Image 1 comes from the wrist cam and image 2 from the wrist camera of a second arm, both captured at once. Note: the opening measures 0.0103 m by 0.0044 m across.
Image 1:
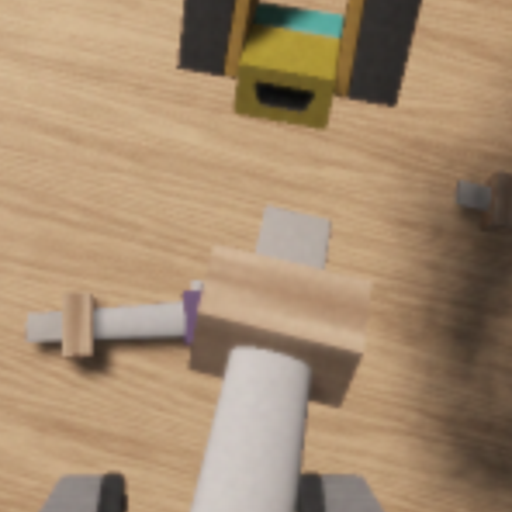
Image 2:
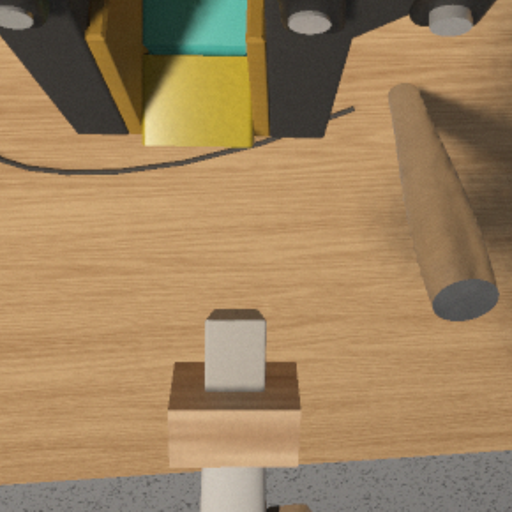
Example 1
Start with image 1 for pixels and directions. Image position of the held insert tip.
x=296, y=220
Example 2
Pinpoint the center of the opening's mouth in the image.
x=283, y=97
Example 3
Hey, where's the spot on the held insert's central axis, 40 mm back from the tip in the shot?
x=246, y=498
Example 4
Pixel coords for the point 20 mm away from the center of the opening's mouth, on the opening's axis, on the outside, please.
x=266, y=171
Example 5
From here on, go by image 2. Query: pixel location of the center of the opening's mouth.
x=200, y=140
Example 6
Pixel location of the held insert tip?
x=236, y=314
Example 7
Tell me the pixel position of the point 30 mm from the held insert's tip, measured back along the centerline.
x=233, y=476
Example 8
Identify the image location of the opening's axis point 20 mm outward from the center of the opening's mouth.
x=199, y=264
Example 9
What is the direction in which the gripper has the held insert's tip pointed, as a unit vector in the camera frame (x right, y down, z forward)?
[0.02, -0.97, -0.23]
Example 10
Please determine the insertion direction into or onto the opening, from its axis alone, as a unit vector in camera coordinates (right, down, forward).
[0.02, -0.99, -0.11]
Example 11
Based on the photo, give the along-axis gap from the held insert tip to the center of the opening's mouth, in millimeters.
29 mm
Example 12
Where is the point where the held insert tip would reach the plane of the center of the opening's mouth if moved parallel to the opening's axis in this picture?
x=238, y=140
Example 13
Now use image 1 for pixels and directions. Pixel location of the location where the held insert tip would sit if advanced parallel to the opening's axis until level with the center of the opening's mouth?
x=315, y=107
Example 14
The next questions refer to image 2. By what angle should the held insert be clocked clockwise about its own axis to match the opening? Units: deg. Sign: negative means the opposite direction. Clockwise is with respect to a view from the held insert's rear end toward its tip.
-3
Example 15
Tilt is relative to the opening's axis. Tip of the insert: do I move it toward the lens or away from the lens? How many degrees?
Away from the lens, 7°
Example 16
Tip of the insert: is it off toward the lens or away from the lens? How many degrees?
Toward the lens, 7°
